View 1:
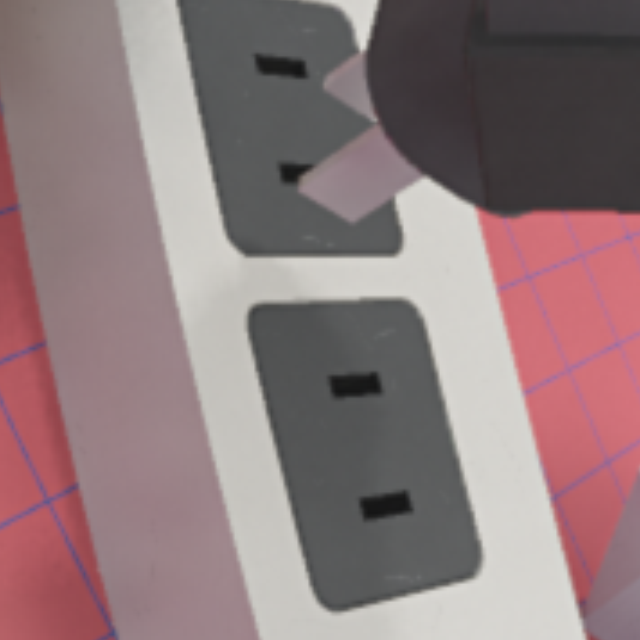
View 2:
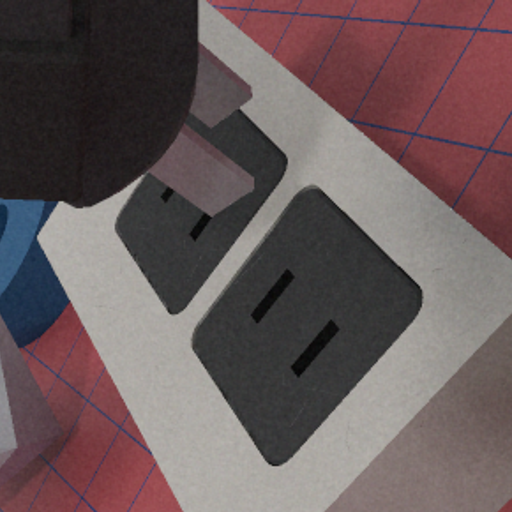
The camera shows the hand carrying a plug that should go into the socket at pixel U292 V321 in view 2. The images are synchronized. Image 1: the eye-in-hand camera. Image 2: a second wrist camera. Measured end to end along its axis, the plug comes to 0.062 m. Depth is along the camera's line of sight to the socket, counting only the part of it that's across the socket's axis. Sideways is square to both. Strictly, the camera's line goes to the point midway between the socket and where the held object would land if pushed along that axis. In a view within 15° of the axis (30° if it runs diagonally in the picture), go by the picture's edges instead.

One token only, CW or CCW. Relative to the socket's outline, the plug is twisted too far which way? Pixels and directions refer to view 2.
CW

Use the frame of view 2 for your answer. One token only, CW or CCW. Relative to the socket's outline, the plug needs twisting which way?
CCW

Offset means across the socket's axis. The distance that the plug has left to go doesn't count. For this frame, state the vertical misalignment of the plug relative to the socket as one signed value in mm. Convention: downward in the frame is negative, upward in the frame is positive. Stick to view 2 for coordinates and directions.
+12 mm

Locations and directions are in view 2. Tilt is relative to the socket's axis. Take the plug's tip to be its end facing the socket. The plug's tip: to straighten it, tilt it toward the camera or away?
Toward, by 4°.

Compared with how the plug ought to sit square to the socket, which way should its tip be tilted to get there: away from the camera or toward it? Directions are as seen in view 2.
Toward it

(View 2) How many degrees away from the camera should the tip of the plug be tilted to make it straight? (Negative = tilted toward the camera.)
-4°
